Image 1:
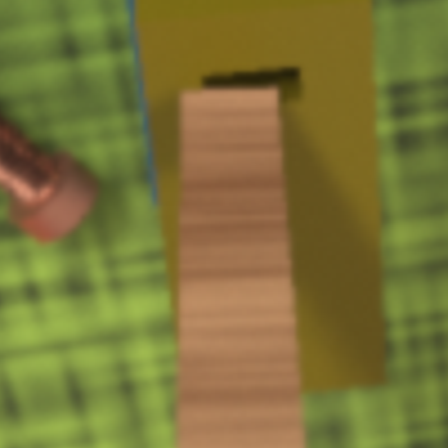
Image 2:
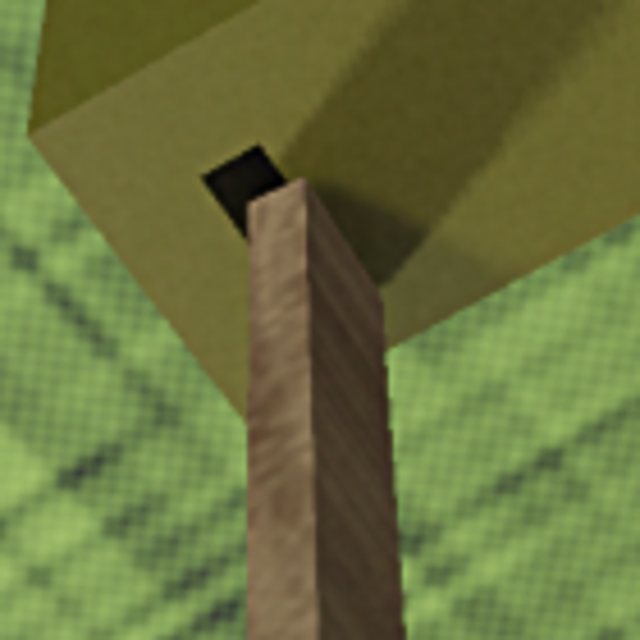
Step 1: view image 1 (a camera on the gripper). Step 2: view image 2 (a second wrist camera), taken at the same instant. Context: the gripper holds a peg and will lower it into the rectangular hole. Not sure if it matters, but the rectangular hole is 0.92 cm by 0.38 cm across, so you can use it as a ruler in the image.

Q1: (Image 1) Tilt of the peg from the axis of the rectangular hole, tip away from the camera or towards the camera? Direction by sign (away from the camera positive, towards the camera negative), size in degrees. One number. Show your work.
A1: If it were straight, the peg would be seen about 34° from end-on
It's seen about 32° from end-on
Its tail end leans 34 - 32 = 2° towards the camera, so its tip points away from the camera
Answer: 2
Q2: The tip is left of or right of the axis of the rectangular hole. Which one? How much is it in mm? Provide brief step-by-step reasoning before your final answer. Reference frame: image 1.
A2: Tip at [229, 102], rectangular hole at [252, 88]
Gap along the axis ≈ 0.3 mm
Pushed straight in, it lands at [229, 100]
Its miss has a component of 24.2 px left
Scale that way ≈ 10.71 px/mm
Offset = 24.2 / 10.71 = 2.3 mm
Answer: 2.3 mm left
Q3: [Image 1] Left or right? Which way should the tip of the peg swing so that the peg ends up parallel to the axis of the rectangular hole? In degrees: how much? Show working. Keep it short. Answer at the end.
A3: Tip at [229, 102]
30 mm back along its center line: [236, 307]
If it were straight, that would be at [250, 314]
The difference has a component of 12.9 px left
At about 12.85 px/mm, that's 12.9 / 12.85 = 1.0 mm
Its tail end leans asin(1.0 / 30) = 2° that way, so its tip points right
Answer: 2° left
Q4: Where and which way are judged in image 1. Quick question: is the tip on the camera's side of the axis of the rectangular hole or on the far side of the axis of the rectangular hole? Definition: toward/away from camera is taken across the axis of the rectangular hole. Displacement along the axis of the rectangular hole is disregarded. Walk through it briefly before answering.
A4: Image 1: tip at [229, 102], rectangular hole at [252, 88]
Image 2: tip at [316, 247], rectangular hole at [275, 223]
Let g be the gap along the axis, d the offset away from image 1's camera, and s the offset to the right in image 1
s ≈ -2.3 mm
In image 1 it looks 1.1 mm out along the axis: 0.55 g + 0.84 d + 0.01 s = 1.1
In image 2 it looks 1.3 mm out along the axis: 0.48 g - 0.46 d - 0.74 s = 1.3
Solving: g = 0.3 mm, d = 1.2 mm
Answer: Far side
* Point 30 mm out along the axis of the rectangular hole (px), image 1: [277, 297]
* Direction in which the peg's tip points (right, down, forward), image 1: [-0.03, -0.51, 0.86]
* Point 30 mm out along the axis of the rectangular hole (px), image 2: [283, 551]
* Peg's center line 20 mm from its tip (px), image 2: [323, 468]
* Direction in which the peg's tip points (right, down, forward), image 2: [-0.03, -0.51, 0.86]
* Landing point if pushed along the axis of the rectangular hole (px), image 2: [316, 244]
